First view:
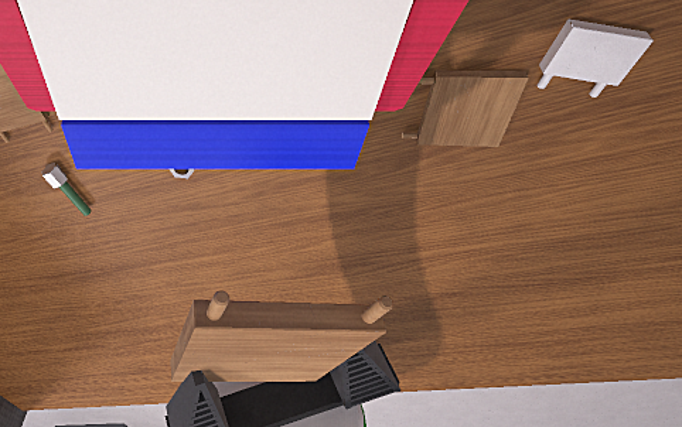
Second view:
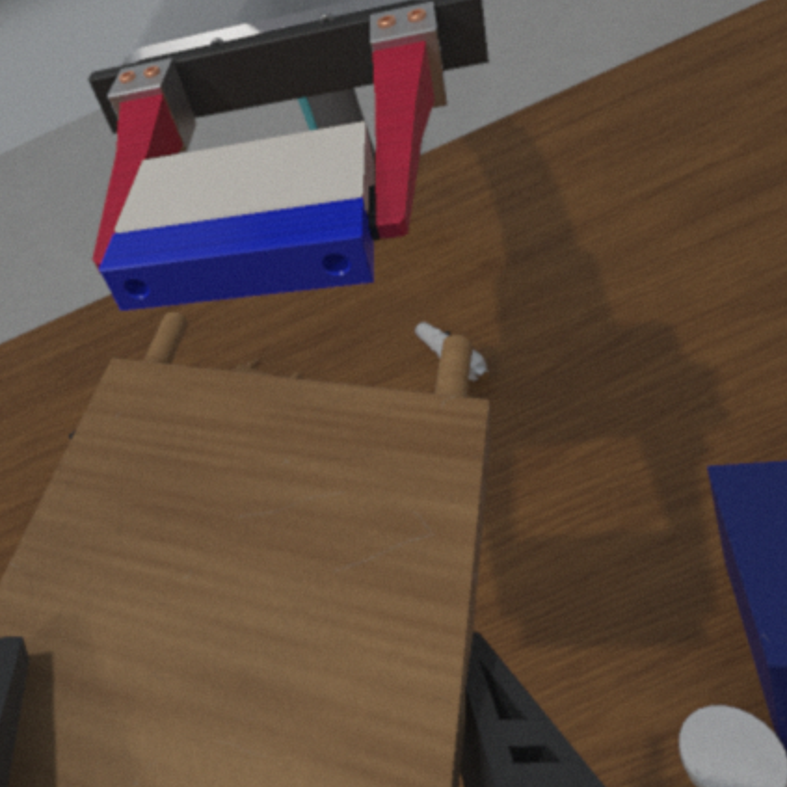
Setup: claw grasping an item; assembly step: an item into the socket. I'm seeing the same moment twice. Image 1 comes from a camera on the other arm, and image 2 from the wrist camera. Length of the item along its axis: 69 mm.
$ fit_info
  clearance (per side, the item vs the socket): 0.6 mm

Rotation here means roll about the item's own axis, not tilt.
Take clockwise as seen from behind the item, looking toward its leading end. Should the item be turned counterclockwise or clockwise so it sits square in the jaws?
Clockwise
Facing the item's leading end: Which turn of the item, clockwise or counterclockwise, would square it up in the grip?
Counterclockwise
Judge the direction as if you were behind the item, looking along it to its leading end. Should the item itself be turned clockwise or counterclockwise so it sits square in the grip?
Clockwise
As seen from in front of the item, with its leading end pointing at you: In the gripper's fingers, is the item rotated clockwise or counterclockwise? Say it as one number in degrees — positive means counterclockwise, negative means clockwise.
-15
